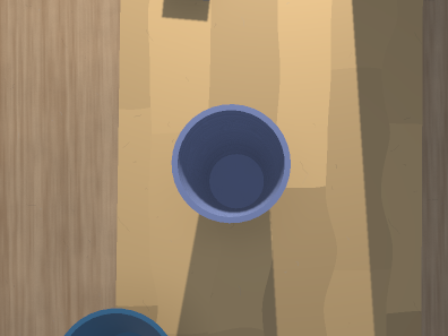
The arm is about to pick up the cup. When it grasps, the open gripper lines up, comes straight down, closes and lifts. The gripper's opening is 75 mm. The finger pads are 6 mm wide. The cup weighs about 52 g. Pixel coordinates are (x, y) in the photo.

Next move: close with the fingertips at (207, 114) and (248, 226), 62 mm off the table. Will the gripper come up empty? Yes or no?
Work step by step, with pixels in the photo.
Way in: clear.
The fingers overlap it by 21 mm from their tips.
Width at the pads: 67 mm
Once gripped, the pads press on it about 5° from head-on.
Weight: about 52 g
Center of mass: (234, 174), 4 mm horizontally from the middle of where it's gripped
The pads can hold that.
Answer: No
